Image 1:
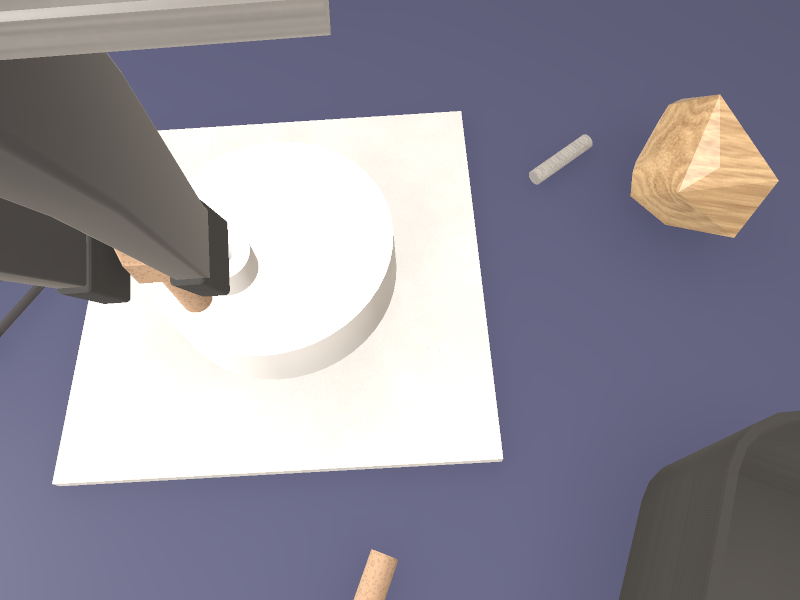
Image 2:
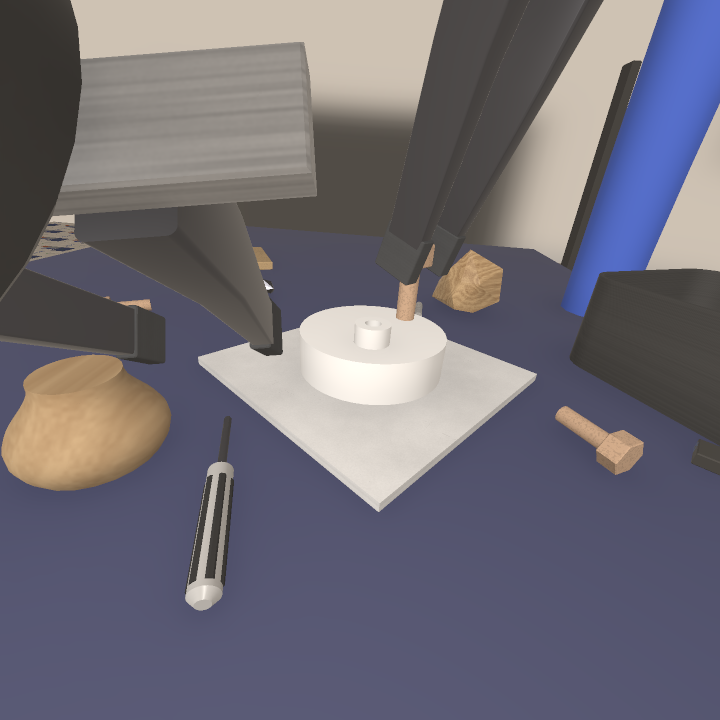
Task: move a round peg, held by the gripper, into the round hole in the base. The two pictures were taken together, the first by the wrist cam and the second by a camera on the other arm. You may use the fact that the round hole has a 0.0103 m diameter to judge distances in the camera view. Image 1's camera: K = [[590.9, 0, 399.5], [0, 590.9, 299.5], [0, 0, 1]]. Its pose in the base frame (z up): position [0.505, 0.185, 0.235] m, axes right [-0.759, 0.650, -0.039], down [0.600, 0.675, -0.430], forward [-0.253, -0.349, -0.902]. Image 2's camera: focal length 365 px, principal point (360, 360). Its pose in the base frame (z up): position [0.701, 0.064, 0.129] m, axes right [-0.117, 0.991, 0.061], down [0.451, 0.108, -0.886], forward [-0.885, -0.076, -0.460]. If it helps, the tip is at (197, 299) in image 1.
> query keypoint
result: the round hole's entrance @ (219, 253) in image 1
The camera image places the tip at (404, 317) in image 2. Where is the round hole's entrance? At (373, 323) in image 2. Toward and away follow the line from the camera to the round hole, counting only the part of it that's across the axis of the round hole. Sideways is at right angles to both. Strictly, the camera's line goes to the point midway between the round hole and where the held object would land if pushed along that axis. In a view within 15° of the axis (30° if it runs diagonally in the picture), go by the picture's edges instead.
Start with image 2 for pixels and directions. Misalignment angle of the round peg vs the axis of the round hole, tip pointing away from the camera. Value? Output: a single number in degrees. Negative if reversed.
0
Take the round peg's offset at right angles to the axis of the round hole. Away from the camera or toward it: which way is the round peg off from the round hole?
toward
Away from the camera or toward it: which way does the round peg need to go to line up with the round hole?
away
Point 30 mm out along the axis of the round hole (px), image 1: (190, 207)
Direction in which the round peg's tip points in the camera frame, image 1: [0.04, 0.43, 0.90]
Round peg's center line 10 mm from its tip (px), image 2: (406, 300)
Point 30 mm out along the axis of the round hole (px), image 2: (377, 275)
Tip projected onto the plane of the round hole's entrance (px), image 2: (402, 336)
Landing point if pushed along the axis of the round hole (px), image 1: (209, 313)
